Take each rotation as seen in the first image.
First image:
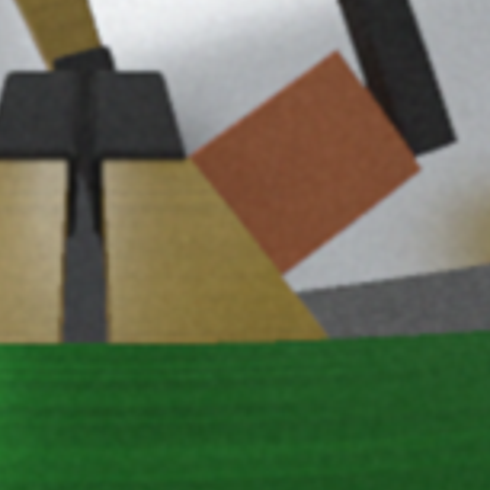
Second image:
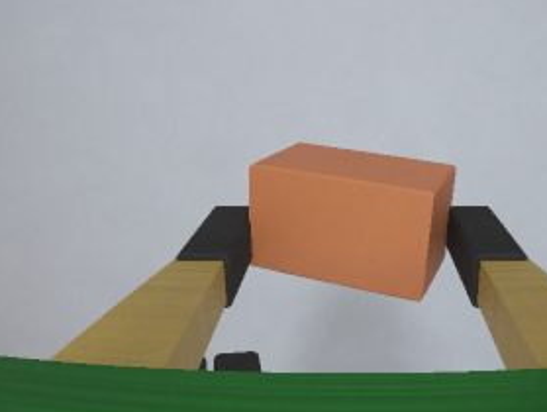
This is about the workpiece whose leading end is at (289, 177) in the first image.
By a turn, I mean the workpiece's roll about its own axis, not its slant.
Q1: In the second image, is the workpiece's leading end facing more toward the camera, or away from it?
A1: away
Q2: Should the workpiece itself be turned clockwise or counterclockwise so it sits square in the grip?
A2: clockwise
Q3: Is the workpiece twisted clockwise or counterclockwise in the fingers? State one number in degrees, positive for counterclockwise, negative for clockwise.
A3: +19
